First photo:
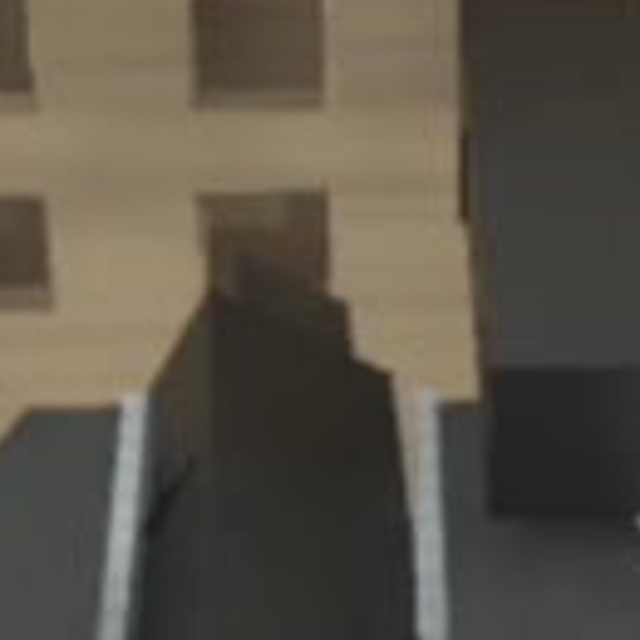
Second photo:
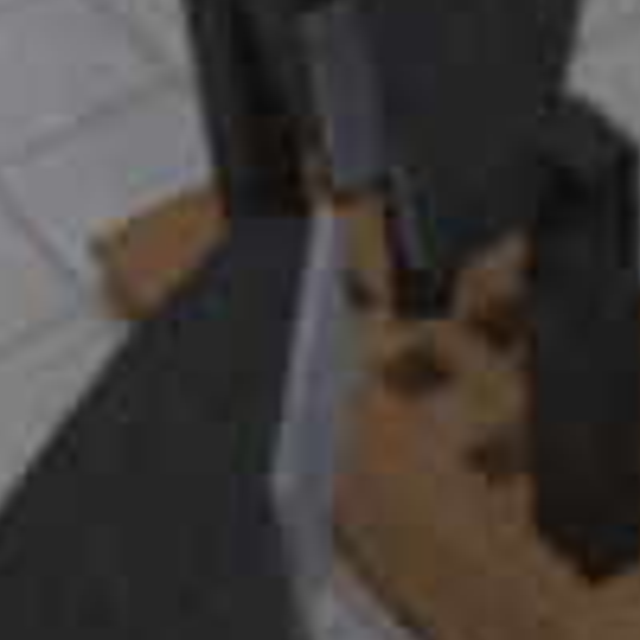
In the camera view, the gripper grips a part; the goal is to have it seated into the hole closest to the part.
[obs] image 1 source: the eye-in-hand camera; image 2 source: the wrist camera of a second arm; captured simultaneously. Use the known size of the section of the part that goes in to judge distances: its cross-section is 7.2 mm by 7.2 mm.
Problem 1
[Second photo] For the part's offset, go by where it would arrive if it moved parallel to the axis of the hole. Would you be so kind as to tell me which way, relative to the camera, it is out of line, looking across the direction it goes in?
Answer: Away from the camera
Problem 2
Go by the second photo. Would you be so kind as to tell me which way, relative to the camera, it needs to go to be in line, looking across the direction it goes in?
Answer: Toward the camera
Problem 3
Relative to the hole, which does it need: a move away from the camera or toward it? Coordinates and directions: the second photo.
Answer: toward
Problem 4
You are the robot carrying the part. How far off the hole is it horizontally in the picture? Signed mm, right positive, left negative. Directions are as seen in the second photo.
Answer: +1.4 mm
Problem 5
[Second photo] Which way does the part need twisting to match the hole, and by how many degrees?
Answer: Counterclockwise, 30°
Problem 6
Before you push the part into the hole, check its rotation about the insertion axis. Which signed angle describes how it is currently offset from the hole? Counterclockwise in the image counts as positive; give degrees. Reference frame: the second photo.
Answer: -30°
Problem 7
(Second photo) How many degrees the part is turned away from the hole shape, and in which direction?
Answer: 30° clockwise
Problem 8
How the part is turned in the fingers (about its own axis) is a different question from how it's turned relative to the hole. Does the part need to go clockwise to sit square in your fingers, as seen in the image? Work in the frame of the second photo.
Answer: No
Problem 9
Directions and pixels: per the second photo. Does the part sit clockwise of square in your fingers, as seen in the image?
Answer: Yes
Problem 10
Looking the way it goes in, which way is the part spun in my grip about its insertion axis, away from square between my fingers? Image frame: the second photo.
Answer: Clockwise
